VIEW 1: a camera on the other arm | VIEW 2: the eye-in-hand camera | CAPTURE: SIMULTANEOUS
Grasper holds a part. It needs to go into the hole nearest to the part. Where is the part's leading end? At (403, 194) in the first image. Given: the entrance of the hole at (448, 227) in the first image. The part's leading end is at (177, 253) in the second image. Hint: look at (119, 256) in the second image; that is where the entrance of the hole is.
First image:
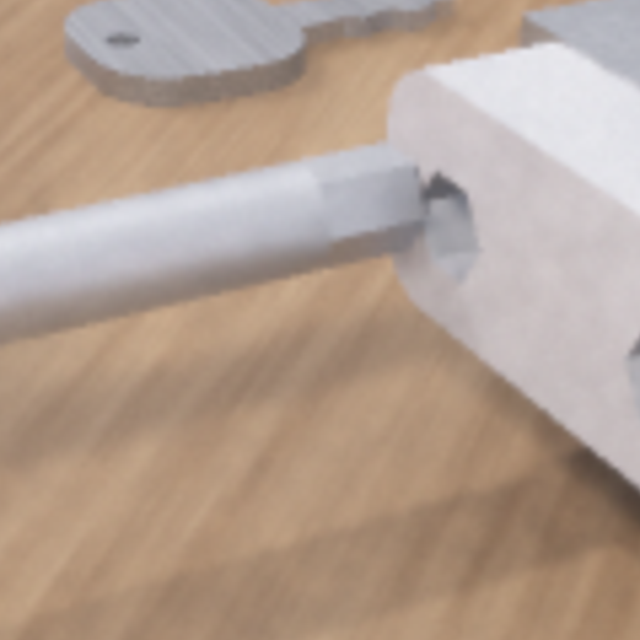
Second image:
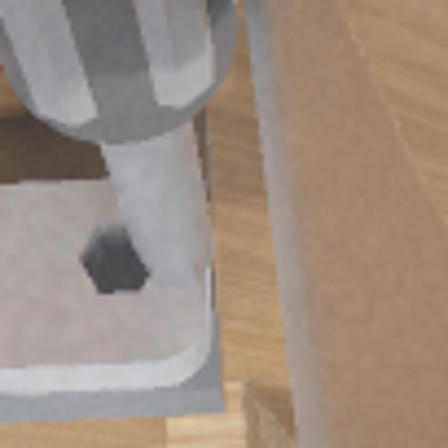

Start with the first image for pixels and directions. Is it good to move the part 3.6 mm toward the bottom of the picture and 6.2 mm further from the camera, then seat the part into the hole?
No. That move goes the wrong way. Move the part 3.6 mm toward the bottom of the picture and 6.2 mm nearer to the camera. Then guide it straight in.
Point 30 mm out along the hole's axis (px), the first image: (128, 302)
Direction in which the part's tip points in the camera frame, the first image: [0.89, -0.19, 0.42]
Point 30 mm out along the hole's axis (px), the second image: (91, 179)
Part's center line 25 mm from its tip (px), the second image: (160, 190)
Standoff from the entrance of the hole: 0.2 mm
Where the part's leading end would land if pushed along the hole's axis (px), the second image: (177, 253)
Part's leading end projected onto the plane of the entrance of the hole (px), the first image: (405, 194)
